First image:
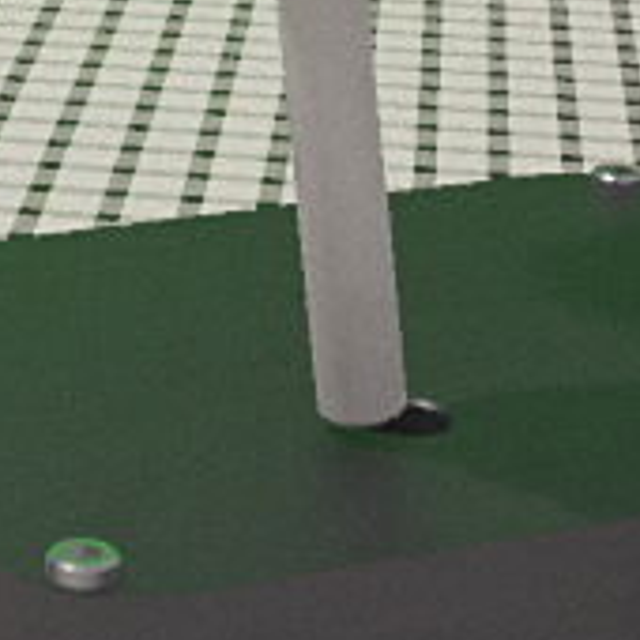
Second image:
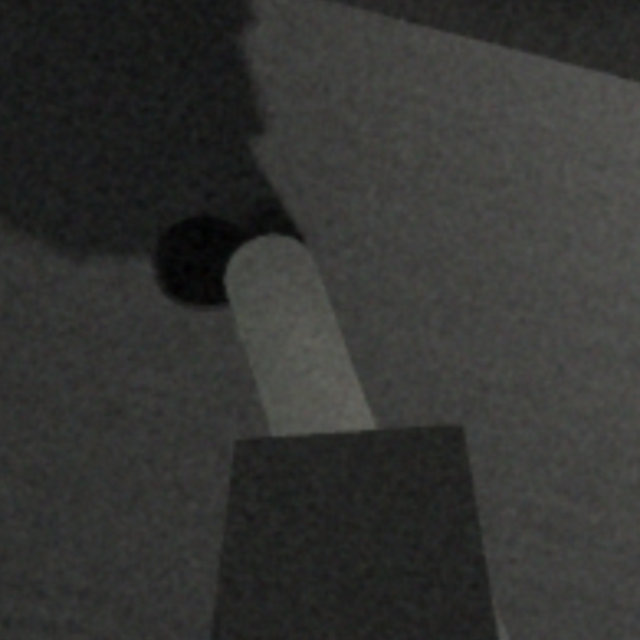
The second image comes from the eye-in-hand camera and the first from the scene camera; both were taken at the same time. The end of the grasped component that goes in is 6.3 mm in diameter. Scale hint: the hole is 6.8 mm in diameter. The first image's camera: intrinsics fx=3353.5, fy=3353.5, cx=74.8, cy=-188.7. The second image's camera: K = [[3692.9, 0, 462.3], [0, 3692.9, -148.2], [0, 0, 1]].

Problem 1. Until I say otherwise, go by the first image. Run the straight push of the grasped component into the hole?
No. Swing the grasped component's back end 8° right and 6° to the far side, pivoting on its tip. Move the grasped component 3.0 mm right and 3.4 mm to the far side. Then guide it straight in.
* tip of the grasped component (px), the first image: [362, 409]
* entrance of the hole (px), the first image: [403, 416]
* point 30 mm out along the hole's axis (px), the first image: [427, 18]
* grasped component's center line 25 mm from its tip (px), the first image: [330, 86]
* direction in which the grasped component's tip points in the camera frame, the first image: [0.11, 0.95, 0.29]
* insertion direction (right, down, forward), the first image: [-0.04, 0.98, 0.20]
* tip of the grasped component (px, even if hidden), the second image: [269, 273]
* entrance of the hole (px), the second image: [205, 263]
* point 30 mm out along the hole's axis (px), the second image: [188, 474]
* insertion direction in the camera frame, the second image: [-0.03, -0.33, 0.94]
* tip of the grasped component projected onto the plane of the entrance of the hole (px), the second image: [270, 262]
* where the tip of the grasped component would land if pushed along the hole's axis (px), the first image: [361, 431]
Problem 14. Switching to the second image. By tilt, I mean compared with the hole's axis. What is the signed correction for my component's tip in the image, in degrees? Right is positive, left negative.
10°
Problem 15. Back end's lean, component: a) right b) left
a
